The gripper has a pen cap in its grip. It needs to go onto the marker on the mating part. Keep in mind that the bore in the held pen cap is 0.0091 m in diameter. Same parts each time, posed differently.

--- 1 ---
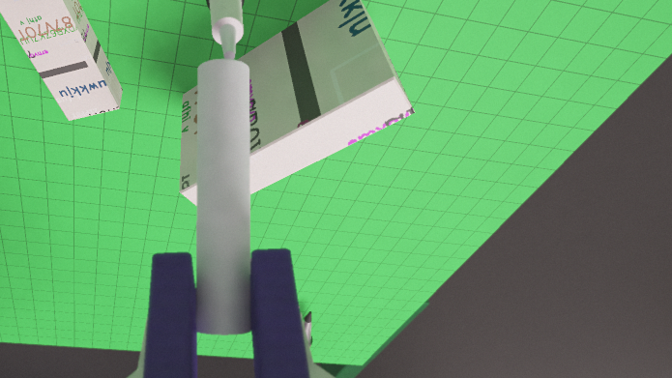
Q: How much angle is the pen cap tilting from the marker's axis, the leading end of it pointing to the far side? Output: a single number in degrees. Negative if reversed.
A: -34.8
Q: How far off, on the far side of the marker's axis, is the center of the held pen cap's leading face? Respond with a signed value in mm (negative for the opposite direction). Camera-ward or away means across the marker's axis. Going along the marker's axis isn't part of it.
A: -0.2
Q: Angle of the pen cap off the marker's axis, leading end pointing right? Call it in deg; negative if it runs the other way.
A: 3.7
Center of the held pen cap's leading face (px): x=223, y=68
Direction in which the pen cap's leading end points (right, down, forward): [0.00, -0.99, 0.14]

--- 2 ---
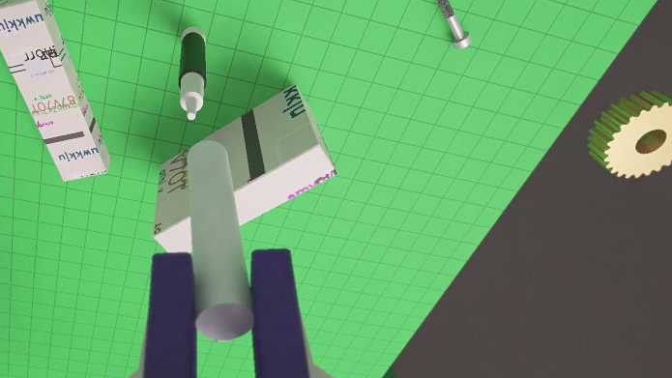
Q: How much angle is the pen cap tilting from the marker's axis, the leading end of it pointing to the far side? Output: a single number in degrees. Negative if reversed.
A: -2.5
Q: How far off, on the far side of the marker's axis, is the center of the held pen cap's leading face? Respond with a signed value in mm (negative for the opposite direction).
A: 0.6
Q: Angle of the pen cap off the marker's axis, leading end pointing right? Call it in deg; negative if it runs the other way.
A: -2.7
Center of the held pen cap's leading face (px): x=207, y=156
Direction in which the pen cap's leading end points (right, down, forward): [-0.08, -0.61, 0.79]

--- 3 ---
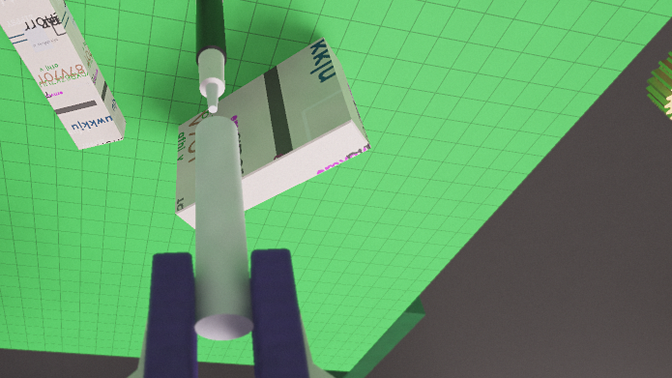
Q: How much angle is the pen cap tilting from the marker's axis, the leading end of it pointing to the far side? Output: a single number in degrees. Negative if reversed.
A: -2.5
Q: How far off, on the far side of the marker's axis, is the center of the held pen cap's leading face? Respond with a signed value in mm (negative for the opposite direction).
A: -1.6
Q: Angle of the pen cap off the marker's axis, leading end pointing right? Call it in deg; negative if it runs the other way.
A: -0.1
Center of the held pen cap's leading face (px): x=216, y=131
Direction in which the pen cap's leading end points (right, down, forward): [-0.03, -0.75, 0.66]

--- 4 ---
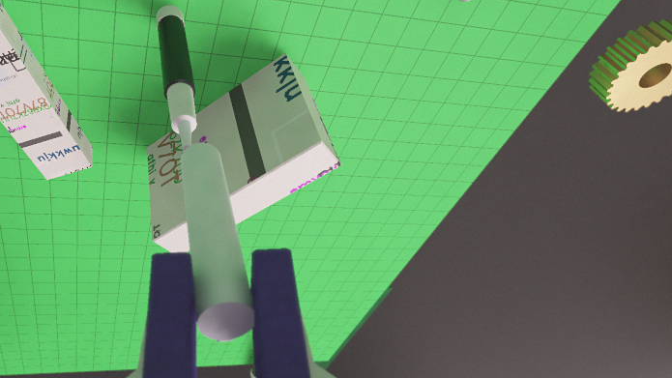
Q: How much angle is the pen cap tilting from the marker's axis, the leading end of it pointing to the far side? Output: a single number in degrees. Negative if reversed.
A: 10.6
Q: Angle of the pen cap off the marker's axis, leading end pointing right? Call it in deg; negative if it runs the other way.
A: 0.0
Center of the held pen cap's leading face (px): x=200, y=159
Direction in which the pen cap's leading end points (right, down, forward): [-0.12, -0.59, 0.80]

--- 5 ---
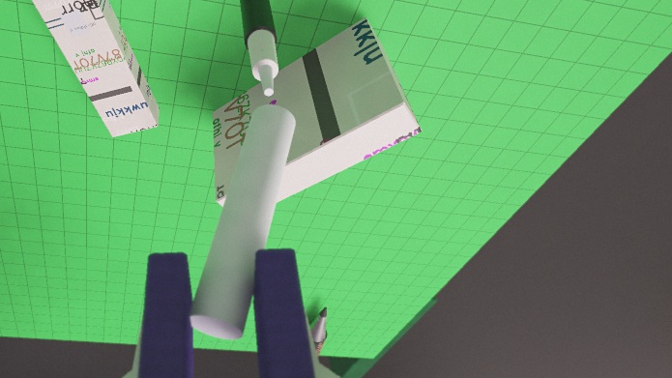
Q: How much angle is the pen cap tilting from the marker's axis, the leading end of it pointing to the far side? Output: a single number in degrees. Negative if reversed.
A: -5.2
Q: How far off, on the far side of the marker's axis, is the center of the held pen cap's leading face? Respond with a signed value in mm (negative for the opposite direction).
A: -1.3
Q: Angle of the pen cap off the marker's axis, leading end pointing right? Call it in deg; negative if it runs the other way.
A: 18.4
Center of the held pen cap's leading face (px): x=273, y=119
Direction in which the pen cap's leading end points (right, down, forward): [0.27, -0.80, 0.54]

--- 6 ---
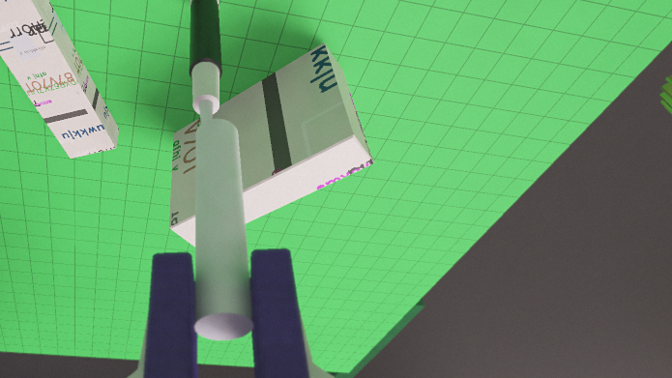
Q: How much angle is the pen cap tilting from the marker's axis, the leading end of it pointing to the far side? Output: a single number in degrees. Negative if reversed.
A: 0.0
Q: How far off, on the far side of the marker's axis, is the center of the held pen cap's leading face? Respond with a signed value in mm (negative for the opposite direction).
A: 0.8
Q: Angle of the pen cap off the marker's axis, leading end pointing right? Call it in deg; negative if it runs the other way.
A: 0.0
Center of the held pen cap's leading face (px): x=216, y=134
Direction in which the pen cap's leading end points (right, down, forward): [-0.02, -0.73, 0.68]

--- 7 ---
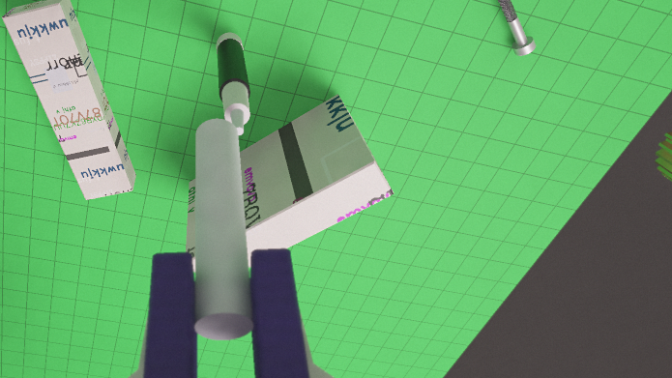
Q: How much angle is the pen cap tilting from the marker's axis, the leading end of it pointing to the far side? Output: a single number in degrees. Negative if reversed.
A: -13.4
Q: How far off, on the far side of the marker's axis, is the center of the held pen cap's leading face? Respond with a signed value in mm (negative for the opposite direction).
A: -2.1
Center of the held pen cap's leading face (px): x=216, y=134
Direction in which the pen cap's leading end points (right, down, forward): [-0.02, -0.73, 0.68]

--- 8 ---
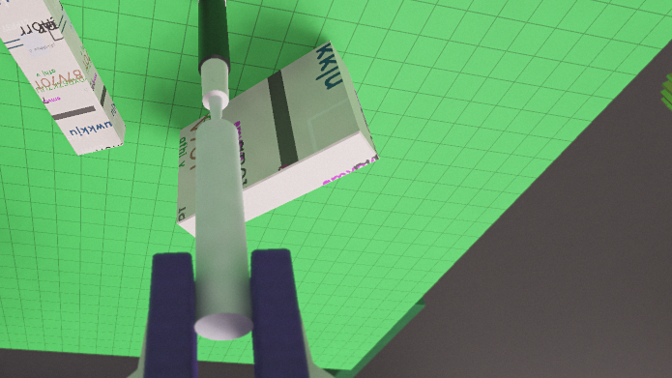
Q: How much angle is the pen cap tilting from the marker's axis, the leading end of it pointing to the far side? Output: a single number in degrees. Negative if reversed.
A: 0.0
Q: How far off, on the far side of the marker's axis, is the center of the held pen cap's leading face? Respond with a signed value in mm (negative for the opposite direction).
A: 0.0
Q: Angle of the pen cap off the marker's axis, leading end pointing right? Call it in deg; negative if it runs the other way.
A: 0.0
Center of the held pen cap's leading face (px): x=216, y=134
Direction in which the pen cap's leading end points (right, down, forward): [-0.02, -0.73, 0.68]
